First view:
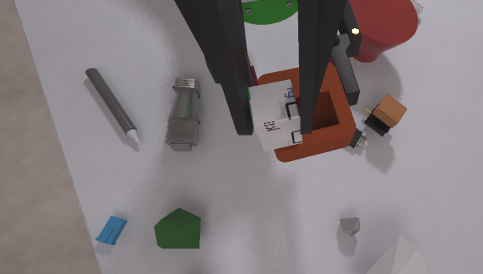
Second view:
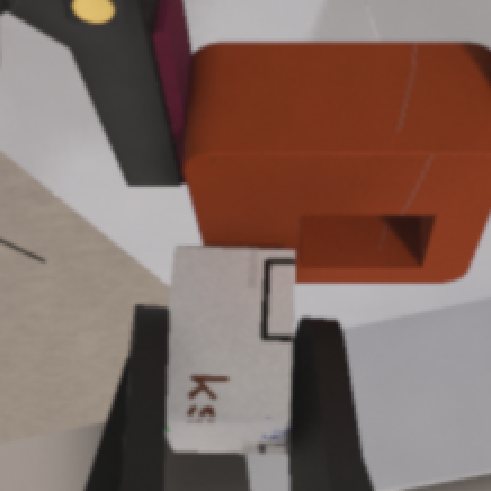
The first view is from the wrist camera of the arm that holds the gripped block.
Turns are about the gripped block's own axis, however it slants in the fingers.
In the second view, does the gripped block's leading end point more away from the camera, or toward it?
away
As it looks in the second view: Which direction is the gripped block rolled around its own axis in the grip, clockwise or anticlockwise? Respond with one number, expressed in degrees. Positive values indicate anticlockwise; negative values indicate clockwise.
12
